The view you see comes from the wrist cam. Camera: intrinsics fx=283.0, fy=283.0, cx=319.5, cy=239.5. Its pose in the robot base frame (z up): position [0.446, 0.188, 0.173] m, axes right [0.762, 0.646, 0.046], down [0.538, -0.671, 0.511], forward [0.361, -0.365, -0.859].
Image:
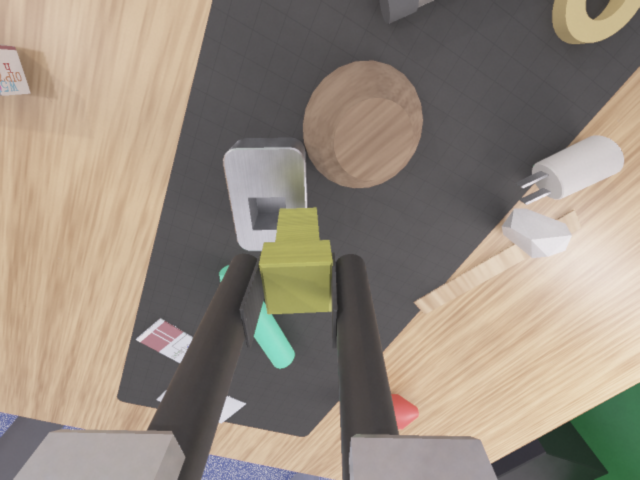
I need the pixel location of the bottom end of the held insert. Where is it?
(299, 224)
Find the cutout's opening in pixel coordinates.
(268, 214)
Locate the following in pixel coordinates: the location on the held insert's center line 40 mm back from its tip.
(298, 274)
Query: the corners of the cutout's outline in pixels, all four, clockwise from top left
(247, 197), (285, 196), (287, 229), (252, 230)
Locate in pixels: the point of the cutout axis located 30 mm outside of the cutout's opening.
(261, 241)
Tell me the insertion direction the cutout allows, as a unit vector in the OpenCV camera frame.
[-0.05, -0.51, 0.86]
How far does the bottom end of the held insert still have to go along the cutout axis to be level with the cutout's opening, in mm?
16.5 mm
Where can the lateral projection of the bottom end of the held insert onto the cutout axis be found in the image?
(264, 227)
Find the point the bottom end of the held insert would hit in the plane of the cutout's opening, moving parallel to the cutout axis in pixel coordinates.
(299, 210)
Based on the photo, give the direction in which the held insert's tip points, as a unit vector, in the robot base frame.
[-0.04, 0.04, -1.00]
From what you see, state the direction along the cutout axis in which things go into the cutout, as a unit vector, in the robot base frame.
[0.00, 0.00, -1.00]
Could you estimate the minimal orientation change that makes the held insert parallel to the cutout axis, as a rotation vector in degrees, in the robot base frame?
[-2, -2, 0]
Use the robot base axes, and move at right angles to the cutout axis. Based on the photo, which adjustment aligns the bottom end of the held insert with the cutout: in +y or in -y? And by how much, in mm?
-y, 13.0 mm
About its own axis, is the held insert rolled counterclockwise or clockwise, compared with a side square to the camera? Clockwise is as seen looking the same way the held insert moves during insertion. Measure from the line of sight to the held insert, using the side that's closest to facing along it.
Counterclockwise
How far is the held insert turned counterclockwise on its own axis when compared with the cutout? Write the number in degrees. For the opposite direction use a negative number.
0
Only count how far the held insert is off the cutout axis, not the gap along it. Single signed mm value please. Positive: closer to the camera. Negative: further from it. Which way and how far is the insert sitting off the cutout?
5.3
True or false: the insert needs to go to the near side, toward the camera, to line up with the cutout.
False
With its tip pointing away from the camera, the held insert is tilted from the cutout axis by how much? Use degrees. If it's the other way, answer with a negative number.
-3
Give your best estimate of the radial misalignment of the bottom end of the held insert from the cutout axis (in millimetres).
18.0 mm
